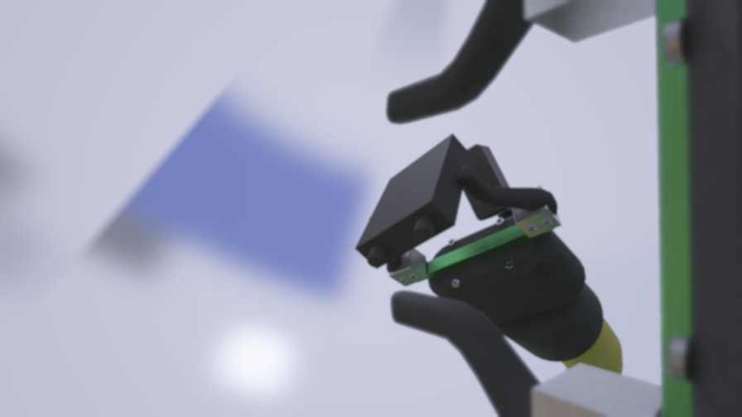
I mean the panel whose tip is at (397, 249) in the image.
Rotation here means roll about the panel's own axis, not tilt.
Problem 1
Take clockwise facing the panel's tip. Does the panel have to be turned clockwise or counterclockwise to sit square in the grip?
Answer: Clockwise

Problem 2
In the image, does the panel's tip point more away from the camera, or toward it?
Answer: Toward

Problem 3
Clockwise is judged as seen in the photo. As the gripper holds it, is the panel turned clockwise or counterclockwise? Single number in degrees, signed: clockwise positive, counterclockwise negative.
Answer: -5

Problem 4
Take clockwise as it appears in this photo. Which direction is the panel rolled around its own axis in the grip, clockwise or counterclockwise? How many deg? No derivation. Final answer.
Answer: 5 deg counterclockwise

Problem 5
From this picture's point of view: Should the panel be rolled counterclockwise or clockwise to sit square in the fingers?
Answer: Clockwise
